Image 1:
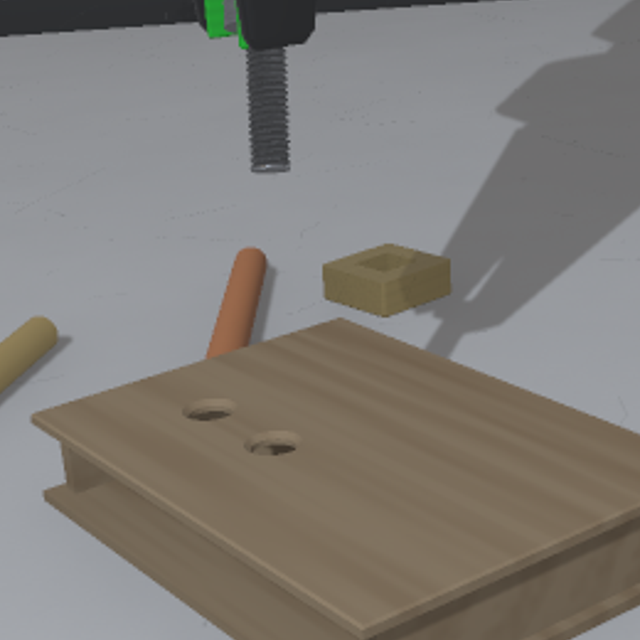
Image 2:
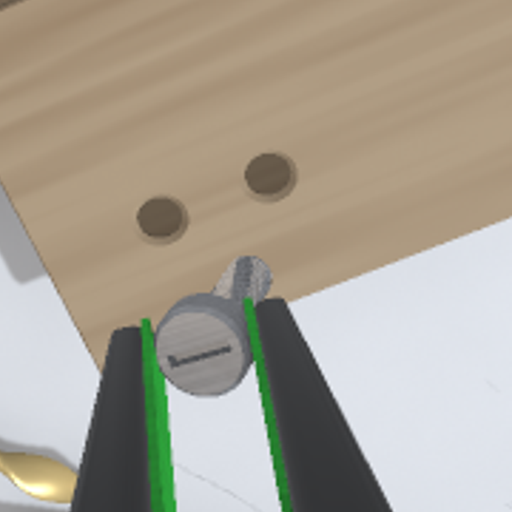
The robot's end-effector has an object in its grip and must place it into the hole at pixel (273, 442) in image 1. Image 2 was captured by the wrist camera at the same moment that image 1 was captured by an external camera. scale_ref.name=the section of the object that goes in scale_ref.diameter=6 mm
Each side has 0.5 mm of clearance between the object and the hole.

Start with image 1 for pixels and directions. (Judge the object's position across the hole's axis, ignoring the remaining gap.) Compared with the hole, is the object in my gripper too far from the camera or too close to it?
It's too far from the camera.
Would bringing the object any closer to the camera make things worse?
No
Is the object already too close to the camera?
No
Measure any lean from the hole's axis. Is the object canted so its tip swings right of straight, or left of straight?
Left
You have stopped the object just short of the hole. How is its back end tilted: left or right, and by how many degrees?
Right, 3°
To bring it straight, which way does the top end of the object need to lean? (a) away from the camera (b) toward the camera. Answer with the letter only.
b
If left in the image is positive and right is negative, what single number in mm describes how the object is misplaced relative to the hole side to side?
-3 mm
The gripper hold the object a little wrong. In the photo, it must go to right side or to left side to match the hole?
Left side
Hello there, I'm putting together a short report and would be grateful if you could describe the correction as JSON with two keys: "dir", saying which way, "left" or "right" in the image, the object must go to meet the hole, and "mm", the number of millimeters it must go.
{"dir": "left", "mm": 3}
